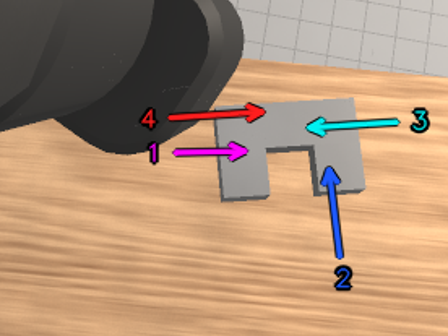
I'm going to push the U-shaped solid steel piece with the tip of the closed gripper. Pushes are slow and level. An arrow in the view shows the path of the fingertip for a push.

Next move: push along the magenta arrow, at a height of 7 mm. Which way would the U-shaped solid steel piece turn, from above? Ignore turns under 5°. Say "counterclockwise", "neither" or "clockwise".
neither
